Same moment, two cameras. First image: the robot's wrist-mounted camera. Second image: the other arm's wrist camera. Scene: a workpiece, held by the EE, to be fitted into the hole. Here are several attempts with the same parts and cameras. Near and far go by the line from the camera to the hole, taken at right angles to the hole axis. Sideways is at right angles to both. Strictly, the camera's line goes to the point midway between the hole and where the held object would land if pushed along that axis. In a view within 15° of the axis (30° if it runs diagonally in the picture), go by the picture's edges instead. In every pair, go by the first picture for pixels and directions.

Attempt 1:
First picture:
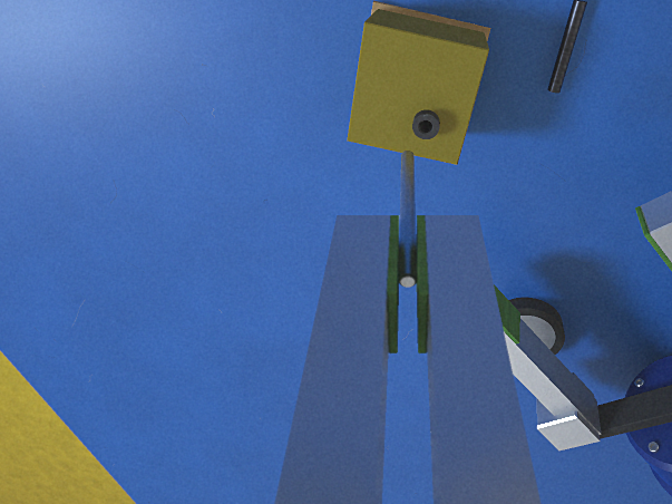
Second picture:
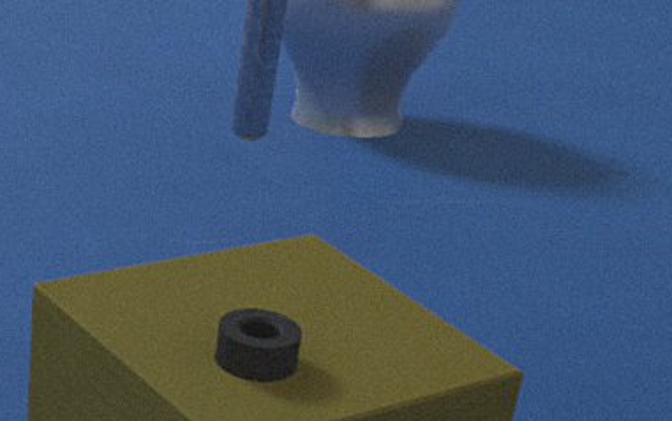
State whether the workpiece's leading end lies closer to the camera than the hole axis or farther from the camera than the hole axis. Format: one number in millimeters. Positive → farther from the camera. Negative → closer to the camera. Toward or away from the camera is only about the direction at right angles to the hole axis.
2.0
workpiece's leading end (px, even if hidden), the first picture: (407, 155)
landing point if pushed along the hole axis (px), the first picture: (413, 129)
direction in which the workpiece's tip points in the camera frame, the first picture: [0.00, -0.52, 0.85]
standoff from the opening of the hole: 24.3 mm

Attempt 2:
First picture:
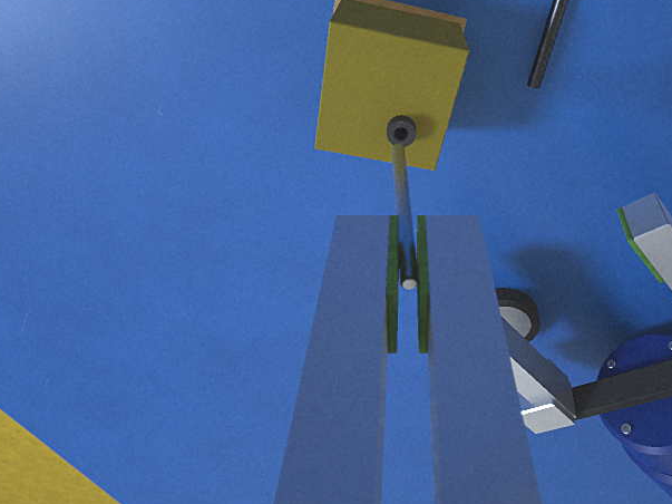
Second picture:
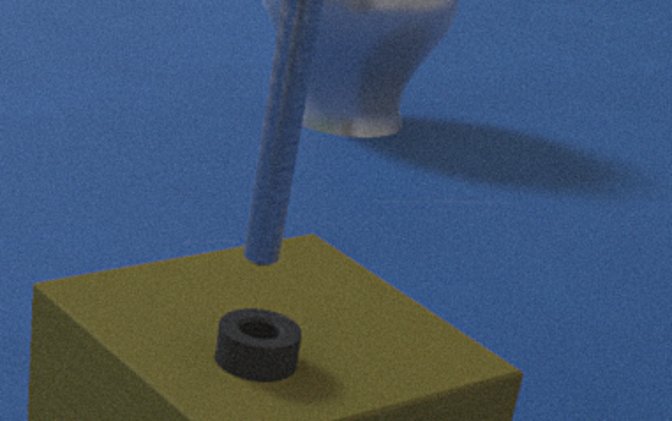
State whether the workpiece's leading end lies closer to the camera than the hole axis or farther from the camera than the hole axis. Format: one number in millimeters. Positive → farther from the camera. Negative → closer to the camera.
0.7
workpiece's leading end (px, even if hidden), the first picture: (398, 148)
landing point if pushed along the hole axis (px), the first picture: (398, 136)
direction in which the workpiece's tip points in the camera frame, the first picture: [-0.06, -0.57, 0.82]
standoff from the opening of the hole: 9.3 mm

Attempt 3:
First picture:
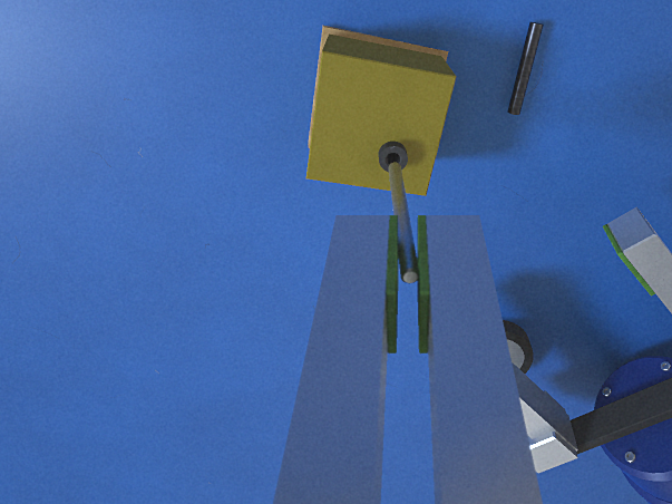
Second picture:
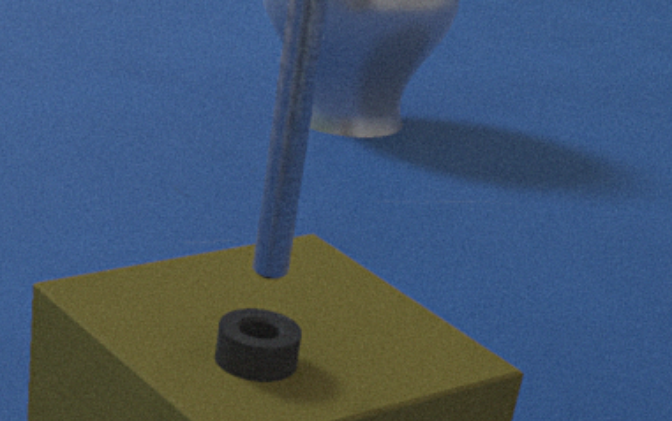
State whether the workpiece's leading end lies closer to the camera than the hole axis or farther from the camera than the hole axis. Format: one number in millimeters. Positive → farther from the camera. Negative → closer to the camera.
-0.3
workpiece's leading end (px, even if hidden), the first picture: (394, 167)
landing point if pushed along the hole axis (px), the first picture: (393, 158)
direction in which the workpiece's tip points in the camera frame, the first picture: [-0.09, -0.44, 0.90]
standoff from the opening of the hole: 7.5 mm

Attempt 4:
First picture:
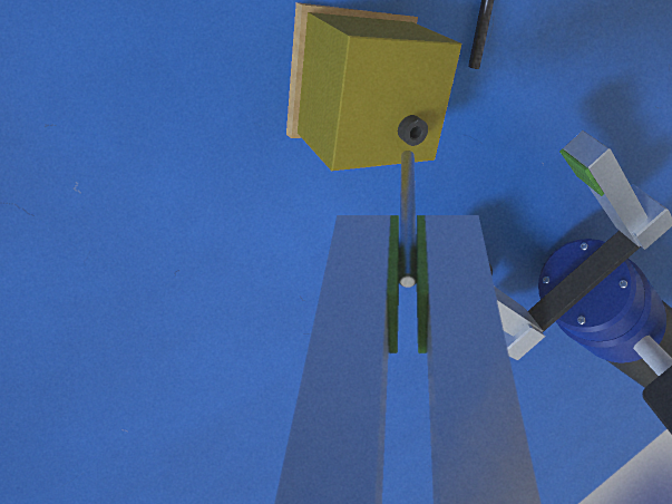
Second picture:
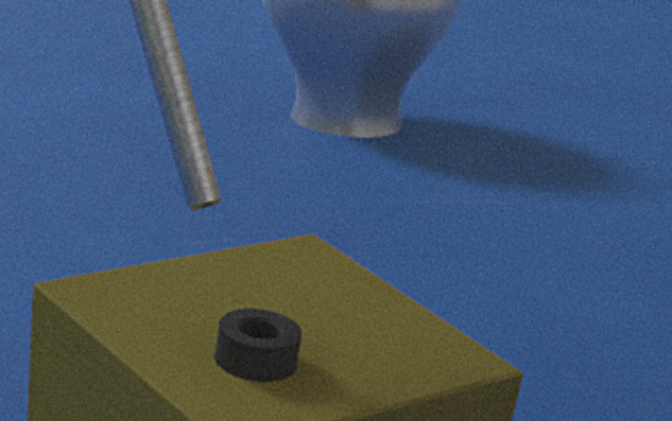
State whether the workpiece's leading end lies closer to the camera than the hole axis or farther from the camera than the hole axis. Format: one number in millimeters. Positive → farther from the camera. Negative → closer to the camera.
-7.9
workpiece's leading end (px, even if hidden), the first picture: (407, 155)
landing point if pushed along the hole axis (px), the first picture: (390, 140)
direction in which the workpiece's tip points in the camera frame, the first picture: [0.00, -0.52, 0.85]
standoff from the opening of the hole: 12.1 mm

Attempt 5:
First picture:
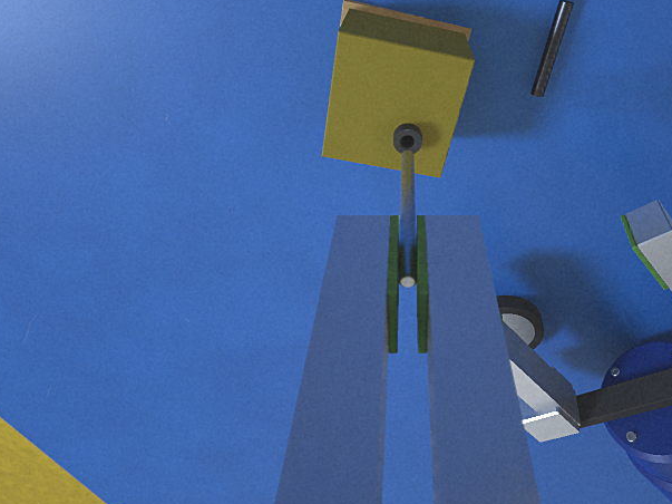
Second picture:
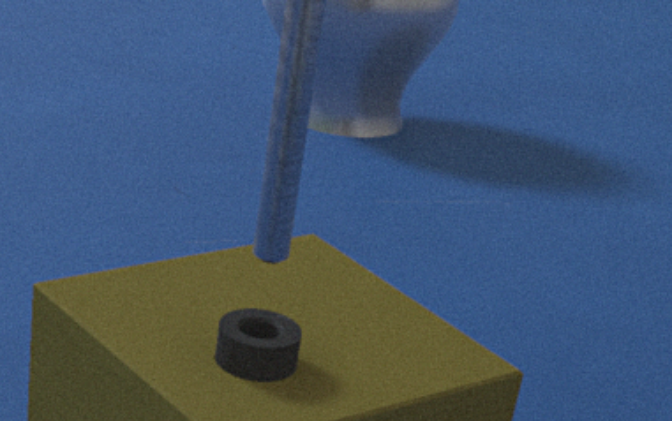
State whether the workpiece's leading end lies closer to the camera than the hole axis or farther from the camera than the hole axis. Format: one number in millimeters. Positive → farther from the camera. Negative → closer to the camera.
0.0
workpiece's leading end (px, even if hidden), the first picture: (407, 155)
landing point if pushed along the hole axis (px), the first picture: (407, 142)
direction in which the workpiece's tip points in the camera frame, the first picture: [0.00, -0.52, 0.85]
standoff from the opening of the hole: 9.7 mm

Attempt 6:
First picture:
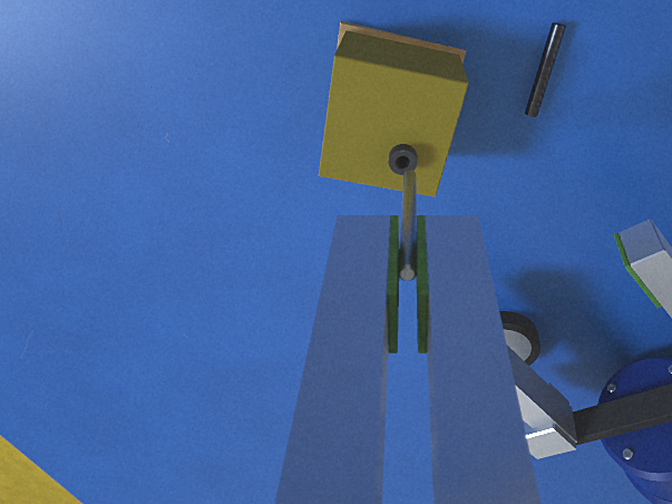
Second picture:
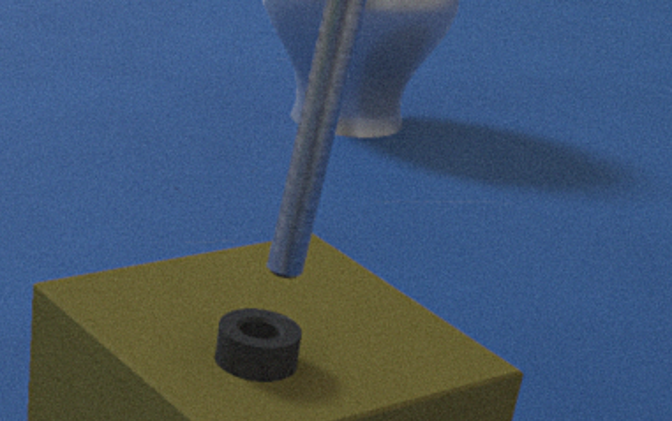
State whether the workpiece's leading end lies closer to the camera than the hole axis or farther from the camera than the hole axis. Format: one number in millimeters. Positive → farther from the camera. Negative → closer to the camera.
0.2
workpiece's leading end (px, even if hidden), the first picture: (409, 175)
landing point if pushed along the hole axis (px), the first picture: (409, 163)
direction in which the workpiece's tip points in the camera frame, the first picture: [0.01, -0.38, 0.93]
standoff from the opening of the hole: 8.7 mm
